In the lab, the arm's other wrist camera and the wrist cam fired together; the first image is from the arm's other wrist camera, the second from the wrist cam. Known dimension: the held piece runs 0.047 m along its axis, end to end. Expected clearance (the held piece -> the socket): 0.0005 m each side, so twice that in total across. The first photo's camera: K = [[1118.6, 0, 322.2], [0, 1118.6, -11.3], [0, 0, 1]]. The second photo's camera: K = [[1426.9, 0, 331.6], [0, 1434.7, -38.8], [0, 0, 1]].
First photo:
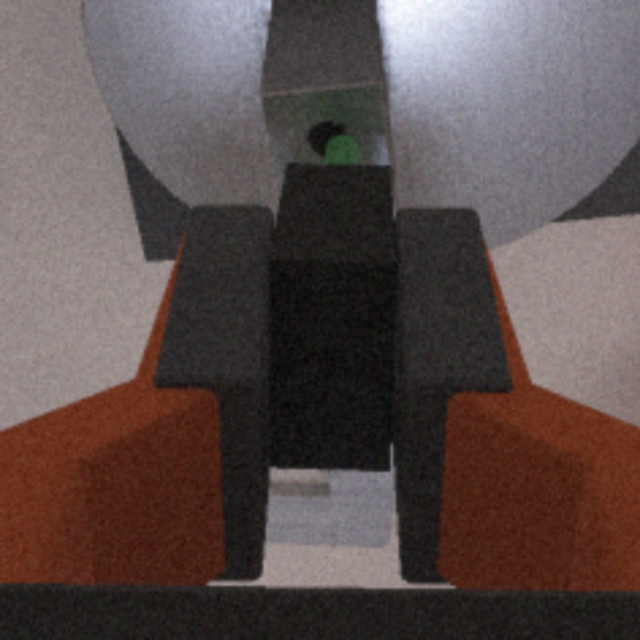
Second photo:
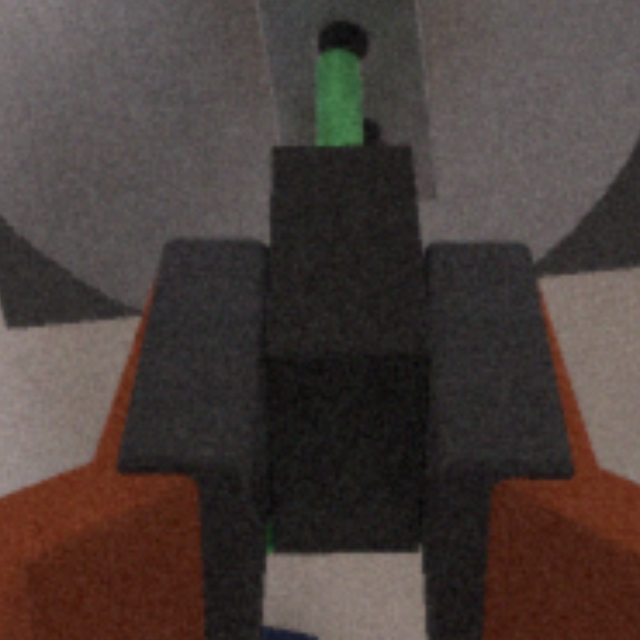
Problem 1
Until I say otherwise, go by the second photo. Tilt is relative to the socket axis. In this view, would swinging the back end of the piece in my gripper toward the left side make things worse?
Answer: No
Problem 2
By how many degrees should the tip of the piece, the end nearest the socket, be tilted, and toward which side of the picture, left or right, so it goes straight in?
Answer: 2° to the right
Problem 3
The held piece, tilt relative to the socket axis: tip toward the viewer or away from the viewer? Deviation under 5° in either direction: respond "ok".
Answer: Toward
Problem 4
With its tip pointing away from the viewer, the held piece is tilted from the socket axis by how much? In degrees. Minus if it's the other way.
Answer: -9
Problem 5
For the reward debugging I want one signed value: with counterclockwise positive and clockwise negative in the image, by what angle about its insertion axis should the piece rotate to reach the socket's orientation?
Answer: 7°
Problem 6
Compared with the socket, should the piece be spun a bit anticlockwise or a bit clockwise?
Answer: anticlockwise
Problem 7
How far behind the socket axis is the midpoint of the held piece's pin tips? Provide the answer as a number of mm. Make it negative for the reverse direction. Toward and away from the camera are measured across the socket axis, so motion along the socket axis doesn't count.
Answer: 0.1
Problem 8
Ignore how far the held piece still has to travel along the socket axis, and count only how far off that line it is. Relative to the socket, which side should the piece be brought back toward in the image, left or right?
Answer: Right
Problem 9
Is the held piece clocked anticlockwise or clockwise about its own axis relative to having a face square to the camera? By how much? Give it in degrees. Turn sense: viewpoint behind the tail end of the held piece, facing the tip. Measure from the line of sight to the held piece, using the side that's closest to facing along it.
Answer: 2° clockwise
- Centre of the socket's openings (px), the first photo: [332, 176]
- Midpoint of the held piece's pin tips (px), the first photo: [341, 188]
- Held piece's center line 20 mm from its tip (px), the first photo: [338, 252]
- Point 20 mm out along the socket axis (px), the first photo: [331, 258]
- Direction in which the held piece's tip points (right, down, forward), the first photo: [0.04, -0.23, 0.97]
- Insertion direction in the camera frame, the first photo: [0.01, -0.39, 0.92]
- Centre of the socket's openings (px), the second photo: [349, 95]
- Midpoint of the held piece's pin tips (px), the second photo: [337, 111]
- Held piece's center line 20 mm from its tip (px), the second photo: [341, 237]
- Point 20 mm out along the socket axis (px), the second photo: [349, 190]
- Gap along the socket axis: 3.4 mm
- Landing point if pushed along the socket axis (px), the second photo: [338, 96]
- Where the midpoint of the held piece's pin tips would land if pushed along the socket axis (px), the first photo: [341, 176]
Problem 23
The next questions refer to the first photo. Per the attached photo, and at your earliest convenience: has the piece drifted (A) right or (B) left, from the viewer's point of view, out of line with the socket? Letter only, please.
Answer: A
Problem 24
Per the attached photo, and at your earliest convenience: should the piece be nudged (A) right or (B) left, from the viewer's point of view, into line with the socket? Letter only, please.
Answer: B
